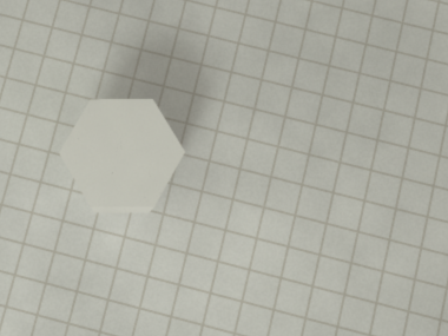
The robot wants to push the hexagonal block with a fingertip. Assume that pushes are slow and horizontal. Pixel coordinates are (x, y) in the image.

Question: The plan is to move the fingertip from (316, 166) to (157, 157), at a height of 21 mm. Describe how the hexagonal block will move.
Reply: It slides along with almost no turn.

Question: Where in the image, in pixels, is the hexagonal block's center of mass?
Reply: (121, 159)
